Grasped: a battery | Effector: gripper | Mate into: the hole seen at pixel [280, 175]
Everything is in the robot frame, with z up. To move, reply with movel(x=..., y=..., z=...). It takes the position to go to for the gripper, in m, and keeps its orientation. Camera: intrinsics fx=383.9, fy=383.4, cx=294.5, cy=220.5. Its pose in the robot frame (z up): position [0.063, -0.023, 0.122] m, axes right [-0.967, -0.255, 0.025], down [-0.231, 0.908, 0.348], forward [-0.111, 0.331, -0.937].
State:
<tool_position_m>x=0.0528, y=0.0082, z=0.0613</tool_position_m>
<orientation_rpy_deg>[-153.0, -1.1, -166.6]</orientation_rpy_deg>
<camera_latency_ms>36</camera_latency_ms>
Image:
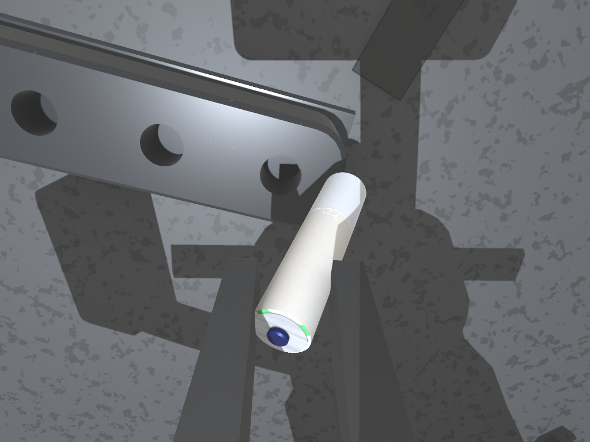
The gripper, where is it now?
x=0.0528, y=0.0082, z=0.0613
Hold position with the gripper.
movel(x=0.0528, y=0.0082, z=0.0613)
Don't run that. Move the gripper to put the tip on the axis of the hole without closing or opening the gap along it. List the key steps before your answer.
Now at x=0.0528, y=0.0082, z=0.0613
Move by x=0.0158, y=0.0034, z=-0.0003
x: 0.0528 + 0.0158 = 0.0686
y: 0.0082 + 0.0034 = 0.0116
z: 0.0613 - 0.0003 = 0.0610
Final answer: movel(x=0.0686, y=0.0116, z=0.0610)
